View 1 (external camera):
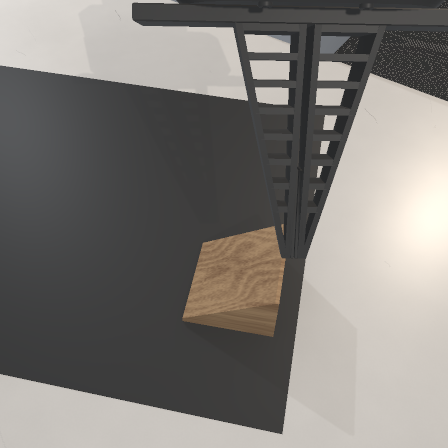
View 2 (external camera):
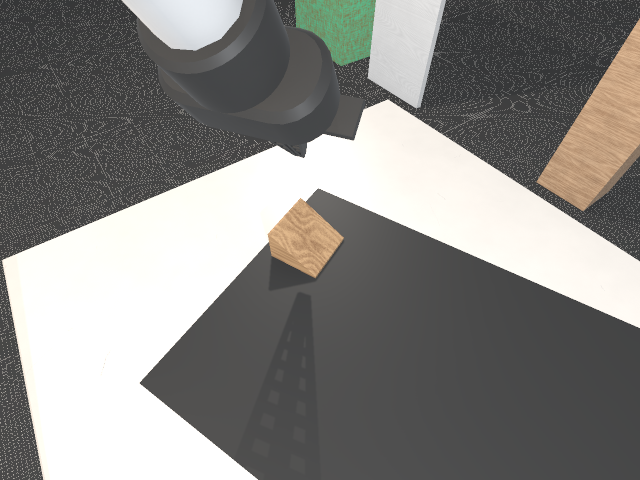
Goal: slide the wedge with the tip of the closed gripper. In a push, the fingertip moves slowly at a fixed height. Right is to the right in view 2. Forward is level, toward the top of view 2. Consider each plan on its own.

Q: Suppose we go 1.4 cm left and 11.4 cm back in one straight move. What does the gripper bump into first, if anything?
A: Nothing

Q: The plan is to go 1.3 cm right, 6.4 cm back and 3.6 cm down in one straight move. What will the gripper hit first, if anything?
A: Nothing

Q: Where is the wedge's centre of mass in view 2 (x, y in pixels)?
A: (301, 237)

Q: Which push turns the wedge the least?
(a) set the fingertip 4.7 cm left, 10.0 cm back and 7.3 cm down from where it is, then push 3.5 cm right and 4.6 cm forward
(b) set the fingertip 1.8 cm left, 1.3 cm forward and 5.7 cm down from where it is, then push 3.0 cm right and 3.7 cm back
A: (a)

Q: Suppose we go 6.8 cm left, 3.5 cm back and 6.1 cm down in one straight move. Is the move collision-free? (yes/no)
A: yes
